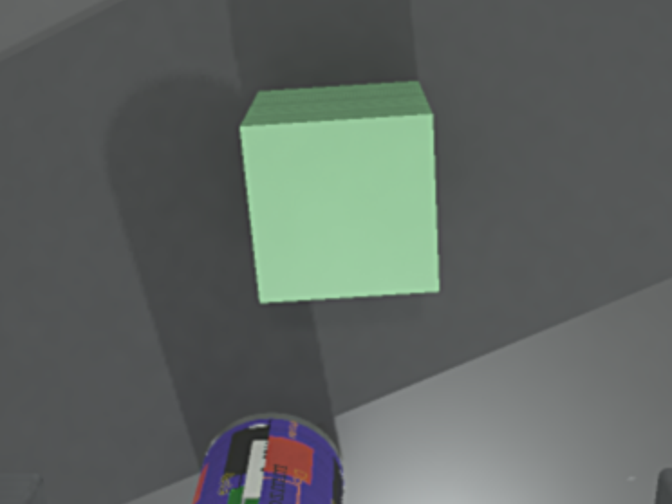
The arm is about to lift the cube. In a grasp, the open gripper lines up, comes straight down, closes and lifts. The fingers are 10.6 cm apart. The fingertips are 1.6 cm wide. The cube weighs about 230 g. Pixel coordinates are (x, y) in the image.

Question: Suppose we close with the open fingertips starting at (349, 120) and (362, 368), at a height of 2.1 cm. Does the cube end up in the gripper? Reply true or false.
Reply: false
